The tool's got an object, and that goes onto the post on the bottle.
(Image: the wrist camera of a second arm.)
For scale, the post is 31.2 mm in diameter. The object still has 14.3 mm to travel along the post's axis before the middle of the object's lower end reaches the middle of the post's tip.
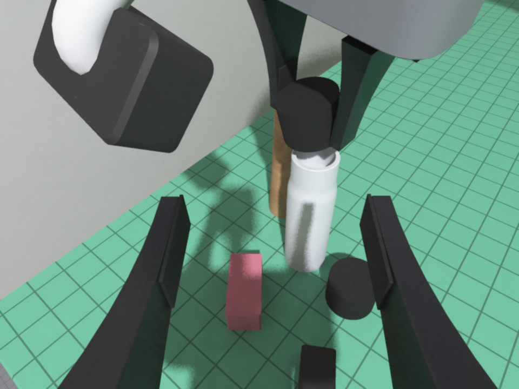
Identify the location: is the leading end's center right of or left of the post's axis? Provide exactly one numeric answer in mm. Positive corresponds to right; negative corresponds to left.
-3.3
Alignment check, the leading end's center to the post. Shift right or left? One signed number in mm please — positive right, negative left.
3.3
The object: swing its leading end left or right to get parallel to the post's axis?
Left
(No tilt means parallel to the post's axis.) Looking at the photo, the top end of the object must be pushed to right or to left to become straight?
right
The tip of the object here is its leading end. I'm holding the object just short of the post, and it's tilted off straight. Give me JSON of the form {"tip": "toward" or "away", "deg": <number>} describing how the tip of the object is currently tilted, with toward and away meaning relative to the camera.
{"tip": "away", "deg": 5}
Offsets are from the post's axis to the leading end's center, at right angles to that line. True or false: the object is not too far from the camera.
False
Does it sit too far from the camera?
Yes.
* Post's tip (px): (315, 154)
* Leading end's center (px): (313, 132)
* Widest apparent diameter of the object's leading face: 61 px
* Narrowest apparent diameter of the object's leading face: 38 px
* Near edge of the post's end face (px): (314, 170)
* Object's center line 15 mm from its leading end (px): (309, 112)
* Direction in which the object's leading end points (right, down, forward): [0.25, 0.65, 0.72]
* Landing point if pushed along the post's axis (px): (311, 150)
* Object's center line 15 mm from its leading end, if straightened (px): (315, 111)
